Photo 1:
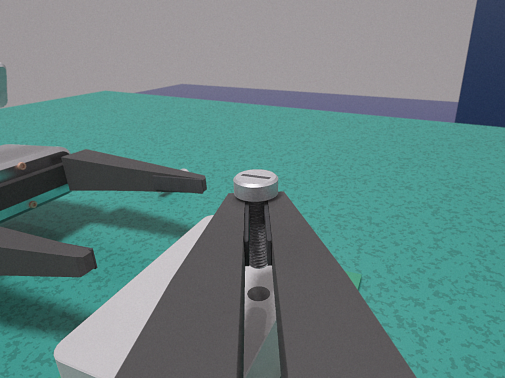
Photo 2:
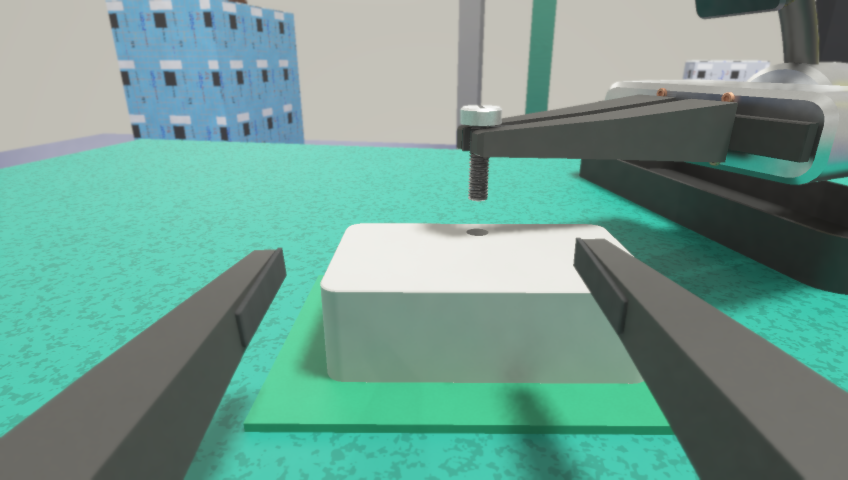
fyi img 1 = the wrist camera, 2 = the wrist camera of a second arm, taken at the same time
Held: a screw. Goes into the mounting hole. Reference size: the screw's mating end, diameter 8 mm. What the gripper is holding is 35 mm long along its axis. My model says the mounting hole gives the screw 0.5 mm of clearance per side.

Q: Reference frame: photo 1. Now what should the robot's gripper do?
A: It's lined up and straight, so push it straight in.
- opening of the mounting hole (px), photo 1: (258, 293)
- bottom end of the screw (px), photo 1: (258, 263)
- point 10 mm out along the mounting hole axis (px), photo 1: (257, 272)
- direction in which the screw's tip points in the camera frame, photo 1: [0.03, 0.92, 0.39]
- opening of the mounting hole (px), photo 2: (477, 232)
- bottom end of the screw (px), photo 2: (477, 198)
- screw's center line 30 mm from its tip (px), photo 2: (480, 120)
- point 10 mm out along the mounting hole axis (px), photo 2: (478, 208)
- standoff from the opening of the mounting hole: 13.9 mm
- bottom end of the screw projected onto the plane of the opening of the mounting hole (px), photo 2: (476, 232)
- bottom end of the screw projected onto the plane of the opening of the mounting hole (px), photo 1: (259, 293)
